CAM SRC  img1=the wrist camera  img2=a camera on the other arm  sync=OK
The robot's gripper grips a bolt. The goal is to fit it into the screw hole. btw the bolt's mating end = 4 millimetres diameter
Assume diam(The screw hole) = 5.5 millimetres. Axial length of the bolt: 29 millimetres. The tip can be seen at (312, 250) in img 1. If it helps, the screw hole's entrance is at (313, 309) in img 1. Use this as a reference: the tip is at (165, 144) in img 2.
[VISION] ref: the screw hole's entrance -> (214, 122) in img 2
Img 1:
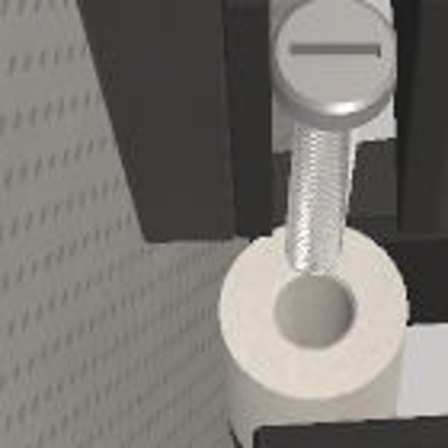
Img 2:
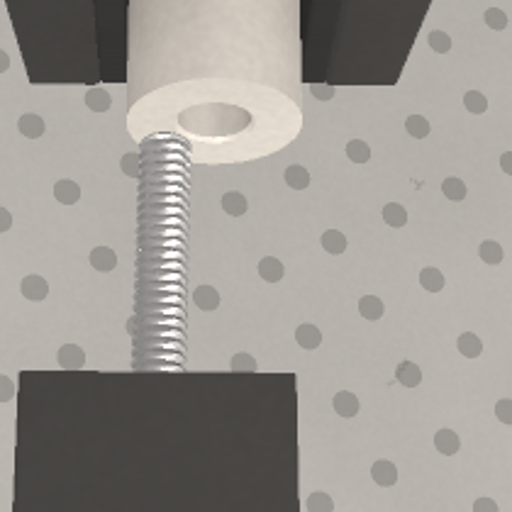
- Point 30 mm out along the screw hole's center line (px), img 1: (316, 127)
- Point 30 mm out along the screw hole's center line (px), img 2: (215, 507)
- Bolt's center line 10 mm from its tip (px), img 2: (161, 264)
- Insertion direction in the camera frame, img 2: [0.02, -0.92, 0.38]
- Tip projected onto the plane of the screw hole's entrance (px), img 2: (165, 122)
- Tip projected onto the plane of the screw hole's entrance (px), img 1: (312, 260)
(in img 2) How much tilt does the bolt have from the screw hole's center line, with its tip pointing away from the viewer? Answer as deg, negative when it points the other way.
+2
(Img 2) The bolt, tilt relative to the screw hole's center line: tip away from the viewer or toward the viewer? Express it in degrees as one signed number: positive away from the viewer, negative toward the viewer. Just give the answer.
+2
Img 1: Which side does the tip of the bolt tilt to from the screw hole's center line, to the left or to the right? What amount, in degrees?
2° left
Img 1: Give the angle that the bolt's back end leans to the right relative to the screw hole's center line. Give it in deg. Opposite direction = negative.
+2
